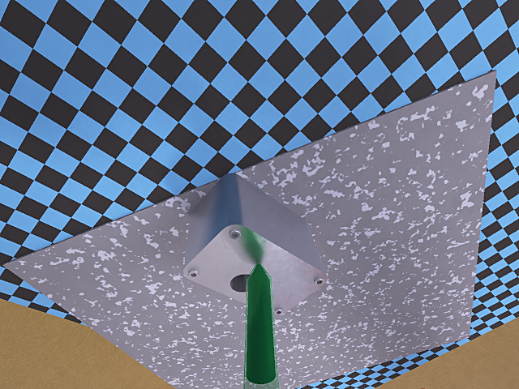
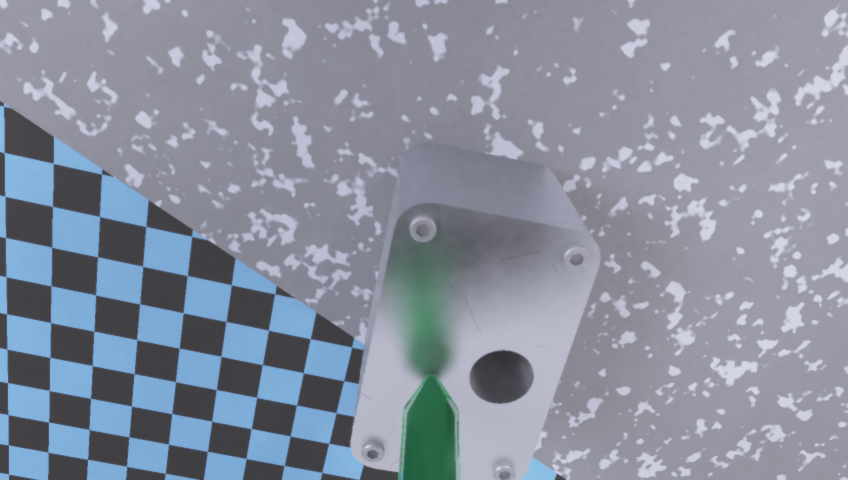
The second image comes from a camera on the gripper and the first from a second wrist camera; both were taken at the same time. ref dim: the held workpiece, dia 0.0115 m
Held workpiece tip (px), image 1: x=258, y=264
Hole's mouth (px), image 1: x=243, y=283
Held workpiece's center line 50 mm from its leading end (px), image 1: x=260, y=368
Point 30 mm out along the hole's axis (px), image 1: x=248, y=340
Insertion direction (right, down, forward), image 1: [-0.11, -0.57, 0.81]
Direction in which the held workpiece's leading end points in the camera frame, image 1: [-0.02, -0.49, 0.87]
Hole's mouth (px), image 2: x=501, y=377
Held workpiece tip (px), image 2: x=431, y=378
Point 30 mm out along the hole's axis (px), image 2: x=521, y=479
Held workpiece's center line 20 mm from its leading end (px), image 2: x=430, y=452
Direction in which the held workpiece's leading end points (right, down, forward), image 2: [0.03, -0.52, 0.85]
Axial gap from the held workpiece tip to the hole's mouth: 0.3 mm
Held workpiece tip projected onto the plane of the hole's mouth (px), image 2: x=431, y=377
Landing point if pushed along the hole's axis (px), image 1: x=258, y=264
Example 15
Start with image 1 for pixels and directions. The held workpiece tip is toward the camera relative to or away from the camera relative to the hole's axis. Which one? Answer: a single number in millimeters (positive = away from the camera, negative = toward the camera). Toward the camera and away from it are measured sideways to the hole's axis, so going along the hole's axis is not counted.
-12.8
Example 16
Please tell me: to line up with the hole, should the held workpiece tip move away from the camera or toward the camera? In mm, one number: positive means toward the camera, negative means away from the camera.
-12.8
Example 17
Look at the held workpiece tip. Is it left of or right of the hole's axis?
Right
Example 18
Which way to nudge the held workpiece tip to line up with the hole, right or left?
Left
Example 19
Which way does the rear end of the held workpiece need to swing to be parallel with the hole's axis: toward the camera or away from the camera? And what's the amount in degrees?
Away, 6°
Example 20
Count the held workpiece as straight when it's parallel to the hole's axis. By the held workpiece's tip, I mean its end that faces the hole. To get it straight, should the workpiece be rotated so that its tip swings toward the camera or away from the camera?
Toward the camera
